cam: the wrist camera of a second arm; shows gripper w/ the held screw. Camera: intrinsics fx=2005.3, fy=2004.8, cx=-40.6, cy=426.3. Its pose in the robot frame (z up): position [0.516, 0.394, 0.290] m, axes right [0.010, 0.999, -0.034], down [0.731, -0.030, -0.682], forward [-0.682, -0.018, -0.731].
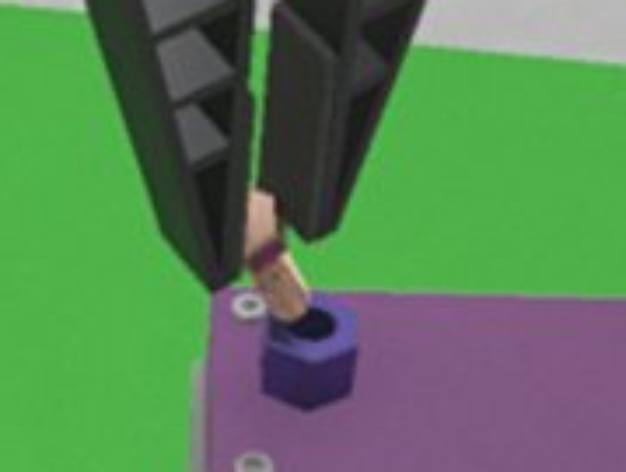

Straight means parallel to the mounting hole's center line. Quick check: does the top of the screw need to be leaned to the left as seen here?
No.
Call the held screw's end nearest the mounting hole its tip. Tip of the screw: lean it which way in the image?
Left
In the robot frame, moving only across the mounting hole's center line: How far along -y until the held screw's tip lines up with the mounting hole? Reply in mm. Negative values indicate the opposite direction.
-3.0
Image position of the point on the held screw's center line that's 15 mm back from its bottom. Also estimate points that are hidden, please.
(264,258)
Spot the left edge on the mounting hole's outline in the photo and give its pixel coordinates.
(286,321)
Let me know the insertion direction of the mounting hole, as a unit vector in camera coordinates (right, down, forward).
[0.03, 0.68, 0.73]
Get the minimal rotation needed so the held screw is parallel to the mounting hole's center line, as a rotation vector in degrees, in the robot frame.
[-20, -20, 0]
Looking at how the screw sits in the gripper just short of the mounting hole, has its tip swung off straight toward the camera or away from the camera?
Its tip has swung 25° away from the camera.
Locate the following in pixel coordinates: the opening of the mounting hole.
(311,324)
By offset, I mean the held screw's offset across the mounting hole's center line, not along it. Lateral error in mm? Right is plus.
-3.5 mm
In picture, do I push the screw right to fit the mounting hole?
Yes
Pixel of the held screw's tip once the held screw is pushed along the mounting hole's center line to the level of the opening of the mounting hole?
(287,312)
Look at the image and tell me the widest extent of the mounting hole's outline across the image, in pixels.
52
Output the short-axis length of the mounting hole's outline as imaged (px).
35
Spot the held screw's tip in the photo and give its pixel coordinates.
(289,302)
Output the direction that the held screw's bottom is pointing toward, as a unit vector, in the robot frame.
[-0.34, 0.34, -0.88]
